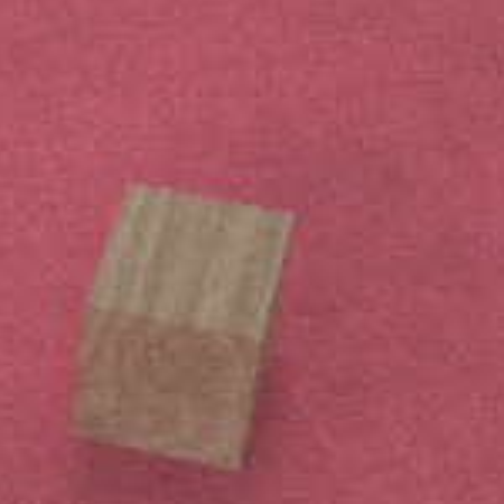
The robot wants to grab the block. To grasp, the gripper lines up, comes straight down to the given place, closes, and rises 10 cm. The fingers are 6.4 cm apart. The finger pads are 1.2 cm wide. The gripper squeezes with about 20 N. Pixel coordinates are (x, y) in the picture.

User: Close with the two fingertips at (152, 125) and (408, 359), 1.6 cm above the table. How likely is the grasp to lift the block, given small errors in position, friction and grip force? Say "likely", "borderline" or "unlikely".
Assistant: unlikely
